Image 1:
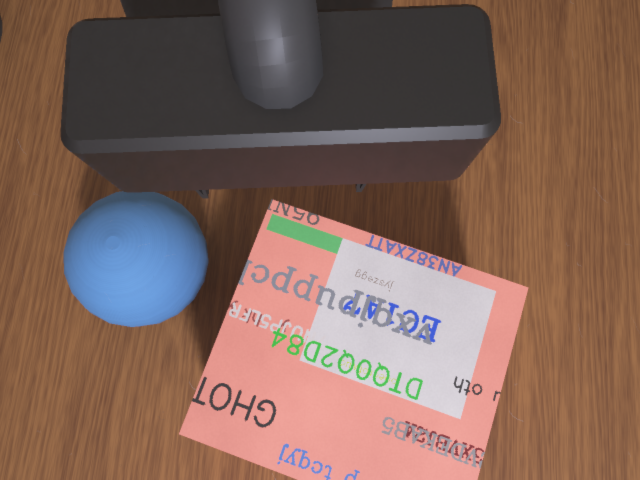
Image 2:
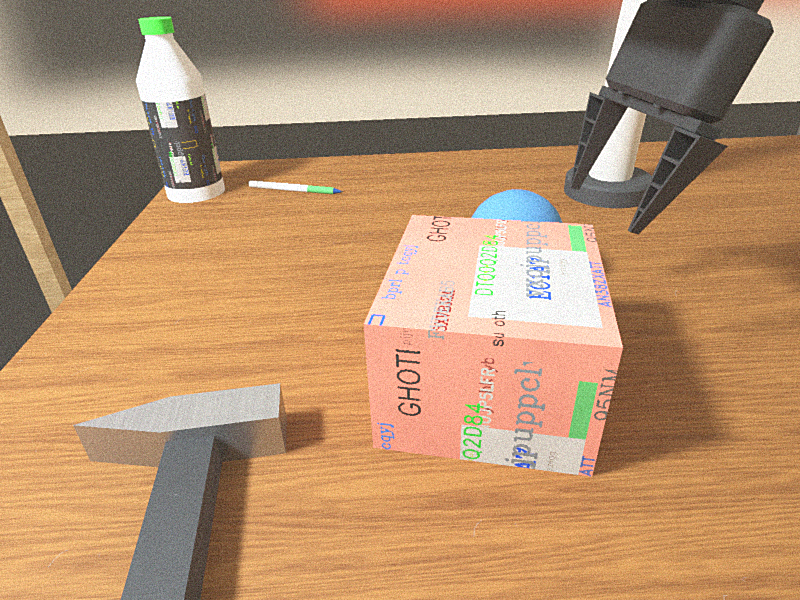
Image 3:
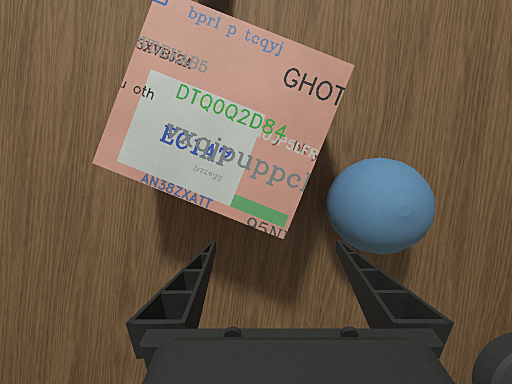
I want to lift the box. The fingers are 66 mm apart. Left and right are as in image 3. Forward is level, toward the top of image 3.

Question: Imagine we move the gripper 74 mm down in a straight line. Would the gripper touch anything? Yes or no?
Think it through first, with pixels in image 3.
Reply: Path of the gripper's tip: [275, 244] to [269, 223]
Height above the table: 93 mm to 19 mm
Nothing is in the way.
Answer: No
